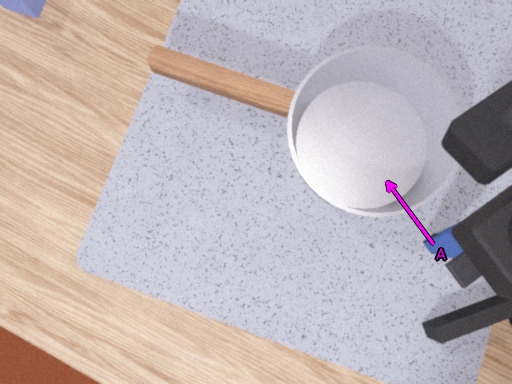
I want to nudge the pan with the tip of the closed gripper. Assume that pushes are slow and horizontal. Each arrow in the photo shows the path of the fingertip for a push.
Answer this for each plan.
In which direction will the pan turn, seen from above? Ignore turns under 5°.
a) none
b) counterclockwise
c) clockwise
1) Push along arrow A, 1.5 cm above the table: a
